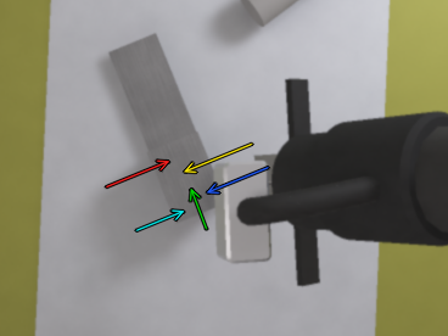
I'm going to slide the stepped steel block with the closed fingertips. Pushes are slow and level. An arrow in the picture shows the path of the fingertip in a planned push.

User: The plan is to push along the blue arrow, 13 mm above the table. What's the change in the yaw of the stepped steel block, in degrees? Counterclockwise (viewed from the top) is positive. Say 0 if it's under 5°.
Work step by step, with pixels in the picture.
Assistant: The push goes from (268, 167) to (208, 192).
In the picture, it goes mostly left.
The center of mass is at (178, 156).
The push's line passes below the center of mass.
Pushing left, below the center of mass, turns it clockwise.
Answer: -10
